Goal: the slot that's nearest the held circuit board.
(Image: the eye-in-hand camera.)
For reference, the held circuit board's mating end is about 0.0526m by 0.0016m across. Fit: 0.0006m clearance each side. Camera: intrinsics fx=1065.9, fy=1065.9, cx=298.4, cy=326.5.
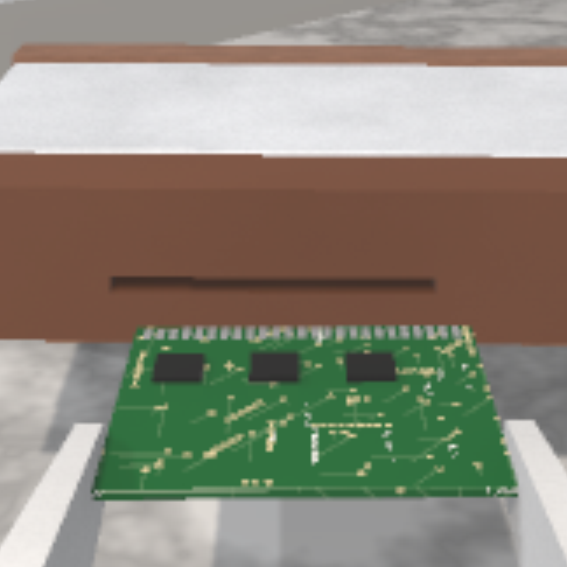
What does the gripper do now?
Move the held circuit board 5 mm left and 3 mm to the near side. Then push it straight in.

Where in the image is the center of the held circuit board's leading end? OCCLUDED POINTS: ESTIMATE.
(303, 330)

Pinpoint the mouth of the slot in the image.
(273, 285)

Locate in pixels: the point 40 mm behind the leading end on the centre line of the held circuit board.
(304, 483)

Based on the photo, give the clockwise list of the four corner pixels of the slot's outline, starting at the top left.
(109, 276), (436, 279), (435, 294), (111, 292)

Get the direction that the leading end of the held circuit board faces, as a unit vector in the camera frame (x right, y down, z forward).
[0.00, -0.48, 0.88]

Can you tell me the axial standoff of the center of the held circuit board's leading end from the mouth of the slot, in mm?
10 mm

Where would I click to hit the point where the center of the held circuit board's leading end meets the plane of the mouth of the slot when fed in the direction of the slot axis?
(303, 300)
